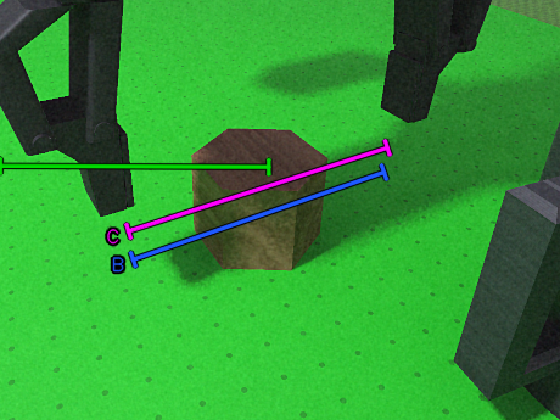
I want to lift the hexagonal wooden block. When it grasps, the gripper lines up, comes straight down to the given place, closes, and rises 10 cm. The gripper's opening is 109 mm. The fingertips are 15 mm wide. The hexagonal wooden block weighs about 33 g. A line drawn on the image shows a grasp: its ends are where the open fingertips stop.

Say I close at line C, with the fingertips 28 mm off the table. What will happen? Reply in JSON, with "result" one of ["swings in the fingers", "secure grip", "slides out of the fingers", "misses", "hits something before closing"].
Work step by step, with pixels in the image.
Open fingertips: [128, 231] and [387, 147]
Way in: clear.
The fingers overlap it by 7 mm from their tips.
Width at the pads: 42 mm
Once gripped, the pads press on it head-on.
Weight: about 33 g
Center of mass: [258, 195], 9 mm horizontally from the middle of where it's gripped
The pads can hold that.
Answer: {"result": "secure grip"}
